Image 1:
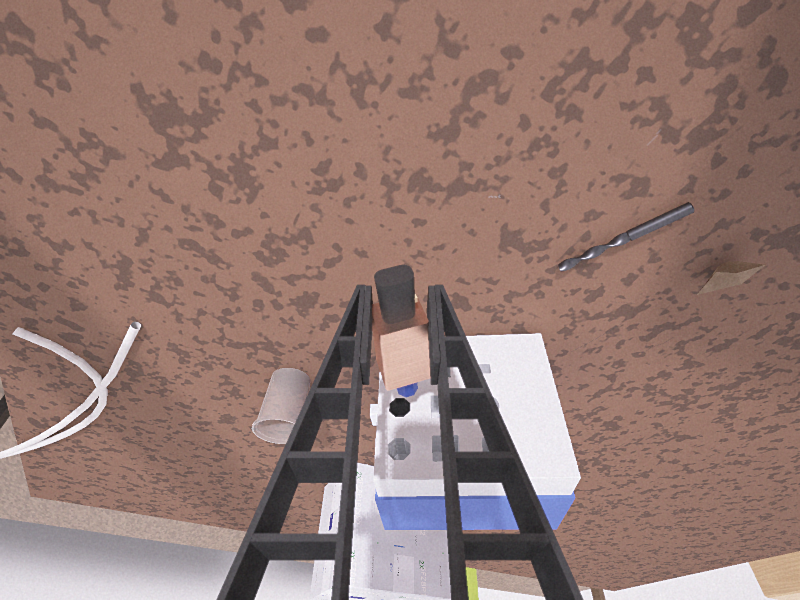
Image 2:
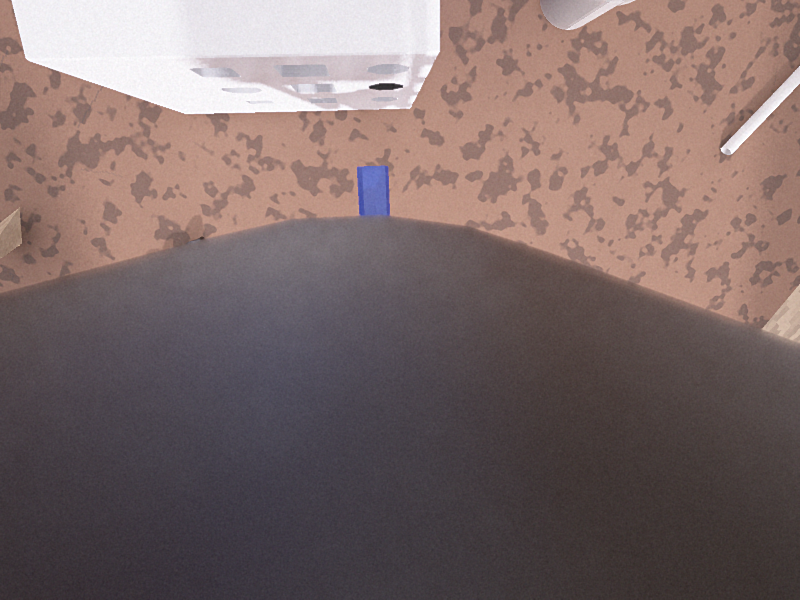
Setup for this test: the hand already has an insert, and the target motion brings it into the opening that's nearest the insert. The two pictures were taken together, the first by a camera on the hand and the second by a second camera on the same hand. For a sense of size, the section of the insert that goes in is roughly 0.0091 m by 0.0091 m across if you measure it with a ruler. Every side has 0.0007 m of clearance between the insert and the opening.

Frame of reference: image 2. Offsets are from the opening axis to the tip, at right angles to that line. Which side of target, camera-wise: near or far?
Near.

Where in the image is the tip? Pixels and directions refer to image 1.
(407,388)

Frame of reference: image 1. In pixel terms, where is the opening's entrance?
(399,407)

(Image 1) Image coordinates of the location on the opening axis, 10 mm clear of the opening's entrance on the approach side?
(398,396)

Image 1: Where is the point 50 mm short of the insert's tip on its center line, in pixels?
(398,313)

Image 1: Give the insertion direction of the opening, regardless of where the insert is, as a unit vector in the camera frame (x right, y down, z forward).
[0.08, 0.70, 0.71]

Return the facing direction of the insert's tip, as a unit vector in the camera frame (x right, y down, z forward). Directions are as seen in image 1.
[0.08, 0.70, 0.71]

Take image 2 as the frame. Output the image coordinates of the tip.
(372,166)

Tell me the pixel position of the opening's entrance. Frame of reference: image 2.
(385,86)

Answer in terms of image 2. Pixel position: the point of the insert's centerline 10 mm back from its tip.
(374,199)

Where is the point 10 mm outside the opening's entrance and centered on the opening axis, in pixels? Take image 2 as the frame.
(387,122)

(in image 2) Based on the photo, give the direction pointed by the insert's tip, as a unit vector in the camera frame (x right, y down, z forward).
[-0.03, -0.96, -0.28]

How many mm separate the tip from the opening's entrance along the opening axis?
23 mm

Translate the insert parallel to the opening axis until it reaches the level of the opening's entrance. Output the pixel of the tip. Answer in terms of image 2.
(368,84)

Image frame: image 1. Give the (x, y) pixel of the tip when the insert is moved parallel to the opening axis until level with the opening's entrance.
(410,414)
